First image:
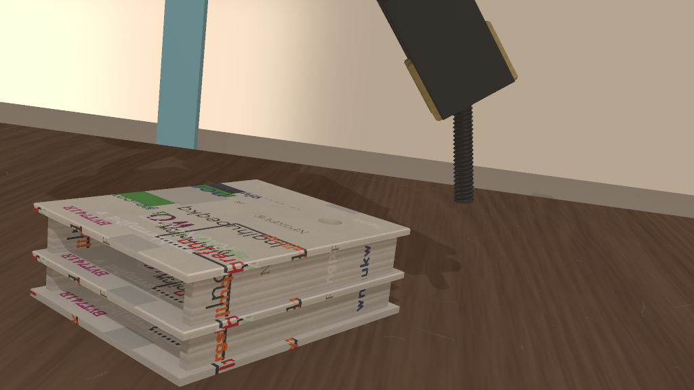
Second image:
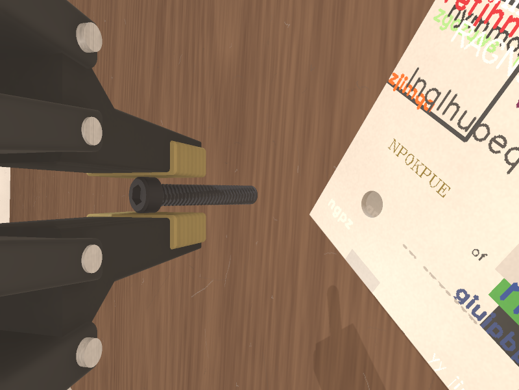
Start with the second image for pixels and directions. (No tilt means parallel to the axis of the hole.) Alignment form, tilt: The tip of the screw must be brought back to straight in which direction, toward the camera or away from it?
The tip must be brought back 9.0° toward the camera.
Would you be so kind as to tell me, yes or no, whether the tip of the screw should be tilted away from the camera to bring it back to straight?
No
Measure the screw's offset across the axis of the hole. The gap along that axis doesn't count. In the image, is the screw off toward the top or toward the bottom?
Top
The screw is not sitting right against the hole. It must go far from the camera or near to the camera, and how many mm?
Near to the camera, by 38.1 mm.
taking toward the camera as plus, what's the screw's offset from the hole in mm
-38.1 mm
